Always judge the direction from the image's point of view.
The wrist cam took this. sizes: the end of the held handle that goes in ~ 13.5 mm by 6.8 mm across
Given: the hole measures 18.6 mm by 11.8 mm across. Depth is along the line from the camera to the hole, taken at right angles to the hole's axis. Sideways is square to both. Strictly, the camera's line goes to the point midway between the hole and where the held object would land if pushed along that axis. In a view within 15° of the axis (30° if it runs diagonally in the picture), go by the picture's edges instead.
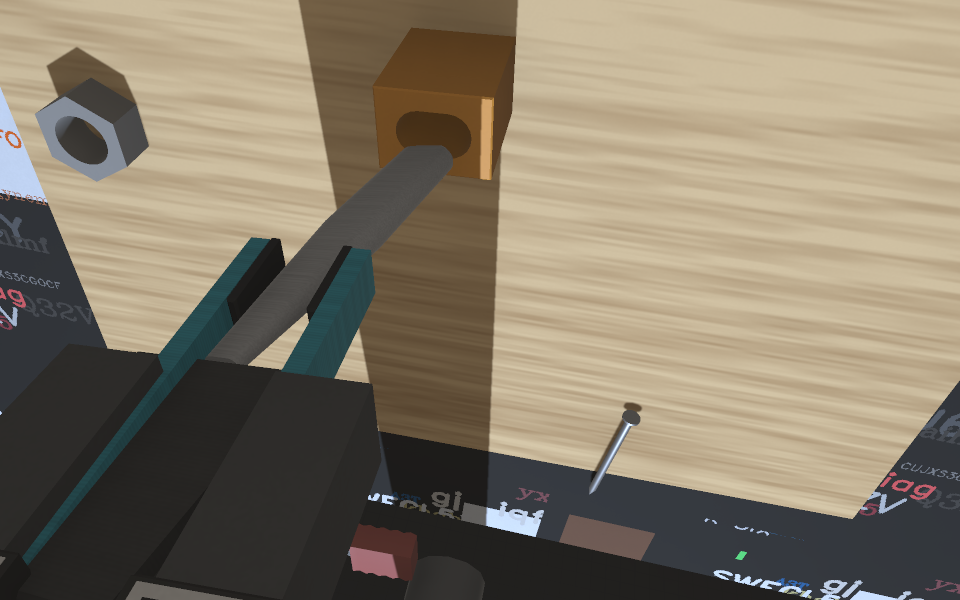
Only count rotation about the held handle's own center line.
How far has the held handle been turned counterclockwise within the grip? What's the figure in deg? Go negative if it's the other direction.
8
